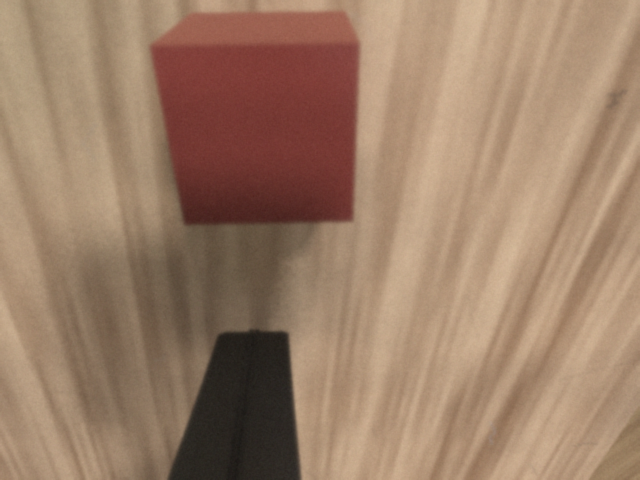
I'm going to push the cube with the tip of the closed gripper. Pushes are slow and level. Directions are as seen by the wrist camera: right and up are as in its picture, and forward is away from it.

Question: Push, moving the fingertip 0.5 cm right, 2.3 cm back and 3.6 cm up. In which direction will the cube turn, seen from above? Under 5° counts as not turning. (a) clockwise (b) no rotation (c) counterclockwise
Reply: b

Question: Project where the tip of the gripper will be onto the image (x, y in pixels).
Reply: [267, 159]
